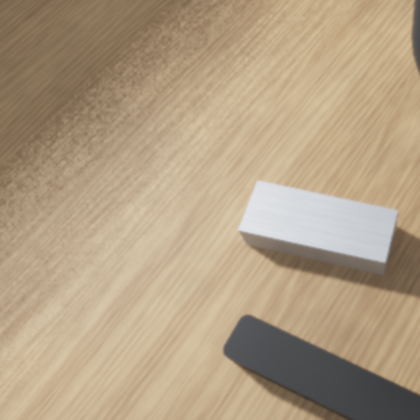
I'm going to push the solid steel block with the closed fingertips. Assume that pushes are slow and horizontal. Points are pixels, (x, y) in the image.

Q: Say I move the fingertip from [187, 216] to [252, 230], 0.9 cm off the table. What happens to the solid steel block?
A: It slides along with almost no turn.
